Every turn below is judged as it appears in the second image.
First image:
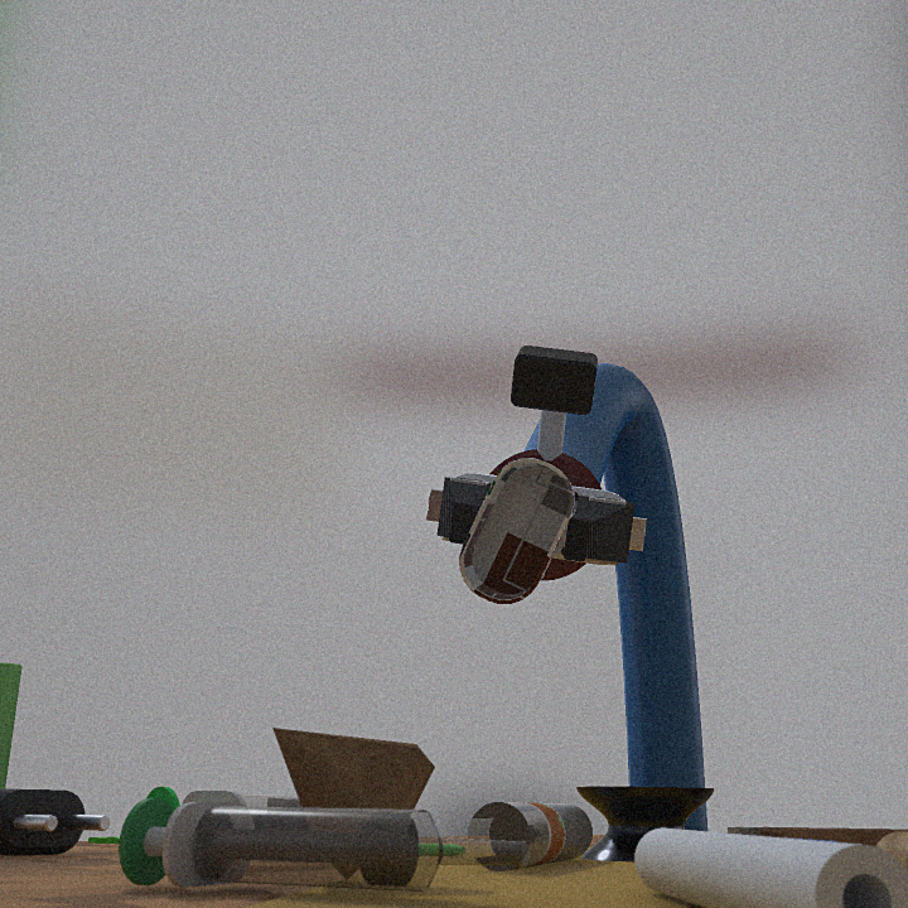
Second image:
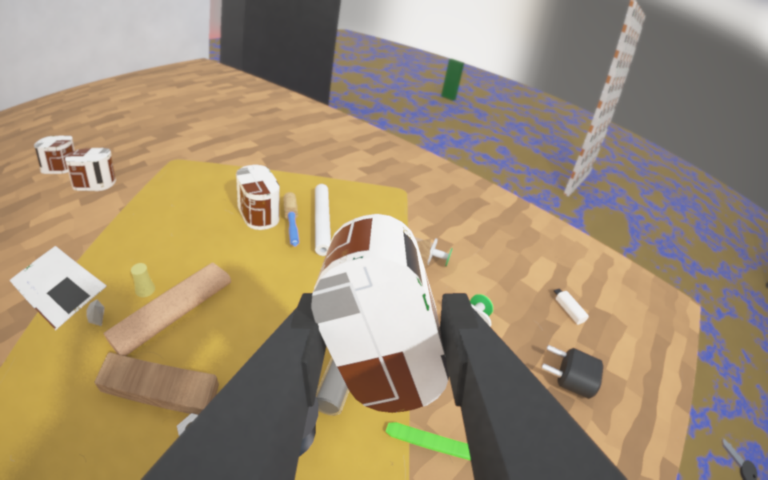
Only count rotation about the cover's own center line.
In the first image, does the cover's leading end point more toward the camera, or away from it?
Toward
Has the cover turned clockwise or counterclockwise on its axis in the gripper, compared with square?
Counterclockwise
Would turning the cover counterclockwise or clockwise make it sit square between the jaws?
Clockwise
